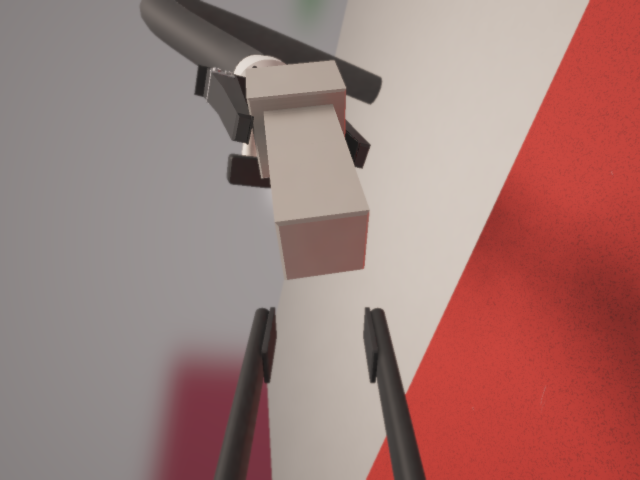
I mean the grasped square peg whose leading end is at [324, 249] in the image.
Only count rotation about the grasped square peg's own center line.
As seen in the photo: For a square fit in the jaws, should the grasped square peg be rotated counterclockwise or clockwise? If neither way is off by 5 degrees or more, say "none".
clockwise
